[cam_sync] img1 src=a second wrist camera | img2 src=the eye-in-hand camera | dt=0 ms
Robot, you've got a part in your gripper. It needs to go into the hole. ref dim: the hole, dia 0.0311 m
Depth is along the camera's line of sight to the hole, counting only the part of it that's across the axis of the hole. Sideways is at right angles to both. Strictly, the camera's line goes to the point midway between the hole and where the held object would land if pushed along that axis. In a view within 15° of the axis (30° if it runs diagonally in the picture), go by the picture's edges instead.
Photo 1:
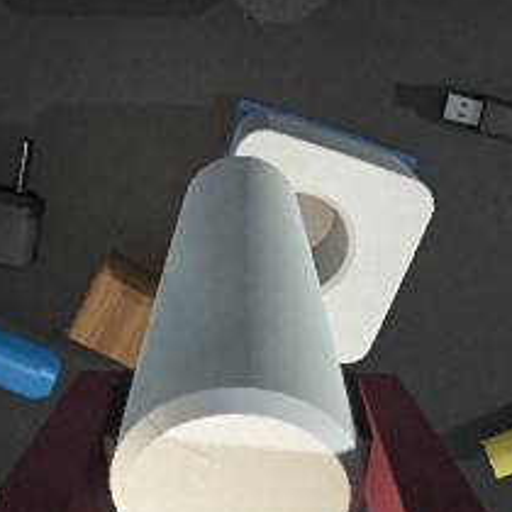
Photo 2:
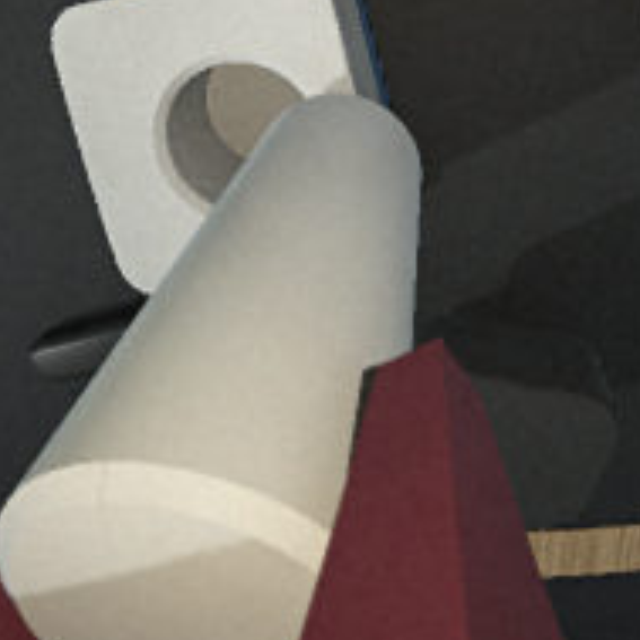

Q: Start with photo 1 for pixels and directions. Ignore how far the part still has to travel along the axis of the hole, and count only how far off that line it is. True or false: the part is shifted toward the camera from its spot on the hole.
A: True
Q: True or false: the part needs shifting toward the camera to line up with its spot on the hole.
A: False
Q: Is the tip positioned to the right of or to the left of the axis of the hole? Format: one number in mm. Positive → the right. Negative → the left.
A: -13.6
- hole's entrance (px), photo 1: x=295, y=247
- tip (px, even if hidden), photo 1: x=240, y=207
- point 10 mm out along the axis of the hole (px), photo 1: x=297, y=260
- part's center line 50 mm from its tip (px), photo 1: x=239, y=284
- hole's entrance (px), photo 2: x=239, y=142
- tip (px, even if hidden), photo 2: x=340, y=168
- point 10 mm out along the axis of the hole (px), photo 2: x=227, y=158
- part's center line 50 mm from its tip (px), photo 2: x=299, y=286
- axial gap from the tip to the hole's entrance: 3.4 mm
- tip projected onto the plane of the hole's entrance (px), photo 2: x=341, y=162
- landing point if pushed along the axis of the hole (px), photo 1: x=240, y=204
